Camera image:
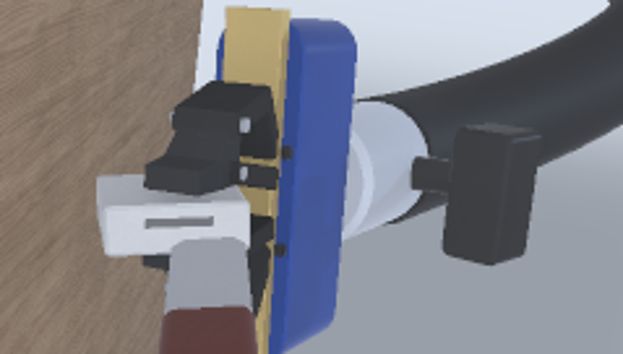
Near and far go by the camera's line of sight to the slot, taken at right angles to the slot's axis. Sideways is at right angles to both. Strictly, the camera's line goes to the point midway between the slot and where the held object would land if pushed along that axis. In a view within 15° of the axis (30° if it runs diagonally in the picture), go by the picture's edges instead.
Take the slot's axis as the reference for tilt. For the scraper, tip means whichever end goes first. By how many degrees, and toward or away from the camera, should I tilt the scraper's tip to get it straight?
3 degrees, toward the camera.
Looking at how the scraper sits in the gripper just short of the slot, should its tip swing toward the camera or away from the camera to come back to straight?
Its tip should swing 3° toward the camera.
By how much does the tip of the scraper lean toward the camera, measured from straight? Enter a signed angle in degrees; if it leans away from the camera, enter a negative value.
-3°
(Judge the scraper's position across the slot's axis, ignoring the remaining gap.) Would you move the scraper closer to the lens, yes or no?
No
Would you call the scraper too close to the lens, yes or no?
Yes
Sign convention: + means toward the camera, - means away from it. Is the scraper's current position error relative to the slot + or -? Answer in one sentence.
The error is +.
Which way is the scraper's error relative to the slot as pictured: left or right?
Right
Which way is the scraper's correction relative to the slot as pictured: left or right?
Left
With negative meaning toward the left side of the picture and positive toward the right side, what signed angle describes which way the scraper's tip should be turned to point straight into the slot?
-8°
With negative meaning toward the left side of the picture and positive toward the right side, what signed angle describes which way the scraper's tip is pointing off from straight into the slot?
+8°
